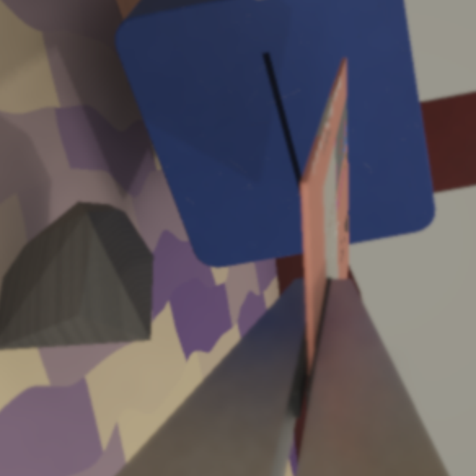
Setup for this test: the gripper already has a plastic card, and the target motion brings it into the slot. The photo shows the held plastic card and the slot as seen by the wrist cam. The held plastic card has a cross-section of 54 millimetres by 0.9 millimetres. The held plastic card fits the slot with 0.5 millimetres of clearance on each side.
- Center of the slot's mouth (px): (291, 150)
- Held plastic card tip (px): (345, 164)
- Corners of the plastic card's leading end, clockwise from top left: (342, 63), (346, 63), (349, 254), (345, 254)
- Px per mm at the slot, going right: 3.7
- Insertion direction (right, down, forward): [-0.06, -0.54, 0.84]
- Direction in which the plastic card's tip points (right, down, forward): [0.02, -0.42, 0.91]
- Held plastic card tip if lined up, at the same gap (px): (289, 170)
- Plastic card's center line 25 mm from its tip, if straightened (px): (348, 214)
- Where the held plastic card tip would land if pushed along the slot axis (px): (344, 145)

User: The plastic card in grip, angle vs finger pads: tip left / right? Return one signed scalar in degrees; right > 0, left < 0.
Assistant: 0

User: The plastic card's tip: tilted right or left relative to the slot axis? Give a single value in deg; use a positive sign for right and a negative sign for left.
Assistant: 5

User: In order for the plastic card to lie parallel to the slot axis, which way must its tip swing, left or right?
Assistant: Left

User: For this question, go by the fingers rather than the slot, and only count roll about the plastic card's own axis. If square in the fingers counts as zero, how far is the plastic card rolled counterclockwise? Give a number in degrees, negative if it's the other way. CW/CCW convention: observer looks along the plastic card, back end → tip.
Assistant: 0

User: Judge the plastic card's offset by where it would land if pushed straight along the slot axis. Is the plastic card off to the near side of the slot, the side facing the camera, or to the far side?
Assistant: near

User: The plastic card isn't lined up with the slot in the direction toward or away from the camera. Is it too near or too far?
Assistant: Too near

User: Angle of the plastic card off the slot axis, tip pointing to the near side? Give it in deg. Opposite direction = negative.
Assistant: -8

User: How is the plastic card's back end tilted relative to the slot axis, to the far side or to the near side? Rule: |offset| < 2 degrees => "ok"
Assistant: Near side

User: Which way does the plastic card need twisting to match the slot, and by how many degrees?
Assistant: Counterclockwise, 10°

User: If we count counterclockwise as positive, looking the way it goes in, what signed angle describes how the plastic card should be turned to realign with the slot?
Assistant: 10°

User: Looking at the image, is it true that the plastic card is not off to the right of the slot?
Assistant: No

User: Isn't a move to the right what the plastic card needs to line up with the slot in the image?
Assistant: No
